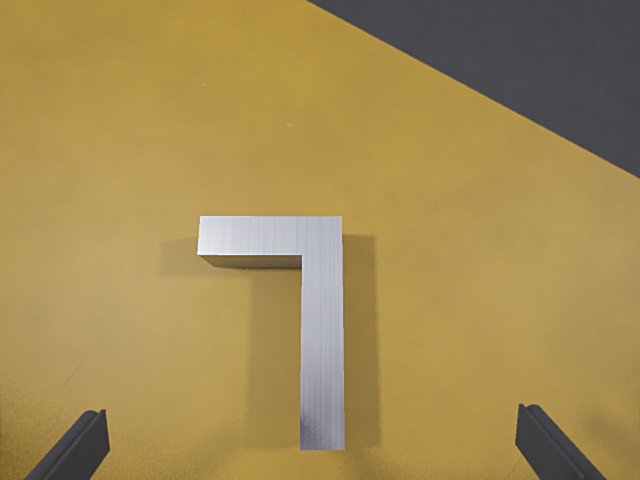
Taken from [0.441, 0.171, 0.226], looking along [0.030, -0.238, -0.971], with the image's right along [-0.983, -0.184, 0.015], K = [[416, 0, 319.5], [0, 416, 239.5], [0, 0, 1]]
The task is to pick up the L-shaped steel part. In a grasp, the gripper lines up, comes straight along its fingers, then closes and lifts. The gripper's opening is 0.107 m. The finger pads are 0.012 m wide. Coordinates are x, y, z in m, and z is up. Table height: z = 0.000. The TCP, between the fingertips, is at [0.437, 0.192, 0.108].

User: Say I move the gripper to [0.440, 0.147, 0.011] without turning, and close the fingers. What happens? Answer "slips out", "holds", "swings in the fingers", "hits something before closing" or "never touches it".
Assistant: holds

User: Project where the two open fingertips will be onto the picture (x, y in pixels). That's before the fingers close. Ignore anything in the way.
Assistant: [219, 296] and [427, 295]

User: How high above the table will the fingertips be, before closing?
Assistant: 0.011 m
